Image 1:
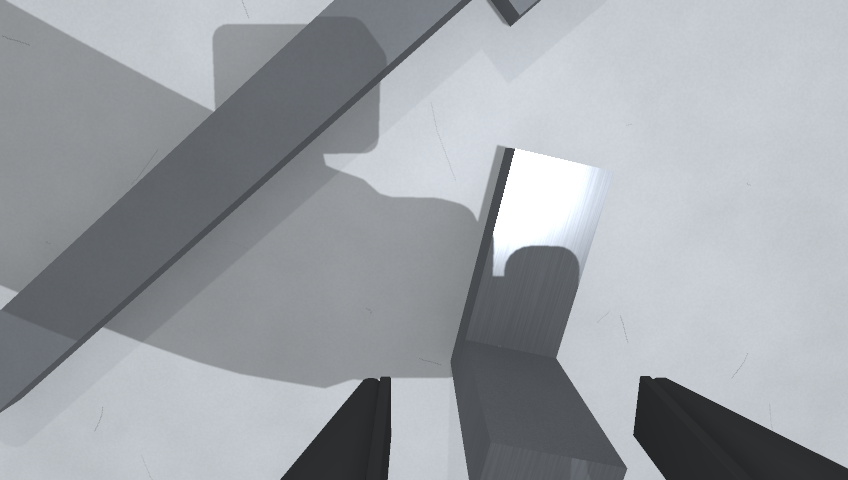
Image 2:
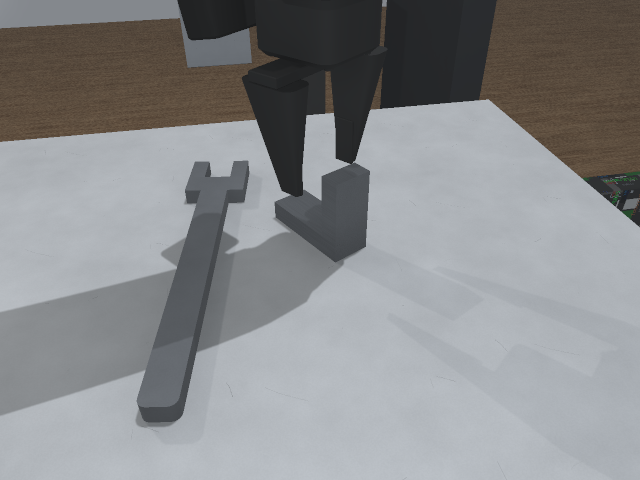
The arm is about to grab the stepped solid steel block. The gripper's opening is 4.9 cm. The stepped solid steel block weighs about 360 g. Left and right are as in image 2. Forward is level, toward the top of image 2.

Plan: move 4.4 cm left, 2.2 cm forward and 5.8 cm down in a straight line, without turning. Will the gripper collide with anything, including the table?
Yes.
